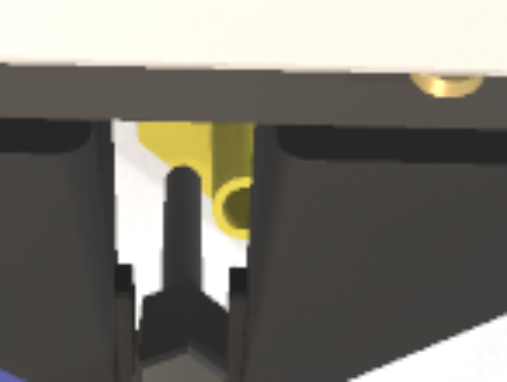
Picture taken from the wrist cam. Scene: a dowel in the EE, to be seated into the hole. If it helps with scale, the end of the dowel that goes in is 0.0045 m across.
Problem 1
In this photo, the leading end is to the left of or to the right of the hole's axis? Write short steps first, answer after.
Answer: Leading end at (183,182), hole at (244,209)
Gap along the axis ≈ 5.2 mm
Pushed straight in, it lands at (183,162)
Its miss has a component of 59.7 px left
Scale that way ≈ 7.93 px/mm
Offset = 59.7 / 7.93 = 7.5 mm
Answer: left

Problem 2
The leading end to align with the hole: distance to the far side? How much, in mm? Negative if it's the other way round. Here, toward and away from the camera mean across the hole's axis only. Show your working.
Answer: Leading end at (183,182), hole at (244,209)
Gap along the axis ≈ 5.2 mm
Pushed straight in, it lands at (183,162)
Its miss has a component of 48.6 px to the near side
Scale that way ≈ 7.73 px/mm
Offset = 48.6 / 7.73 = 6.3 mm
Answer: 6.3
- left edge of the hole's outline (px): (222,209)
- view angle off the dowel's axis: 24°
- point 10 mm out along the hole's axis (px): (246,249)
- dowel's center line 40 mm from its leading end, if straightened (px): (180,373)
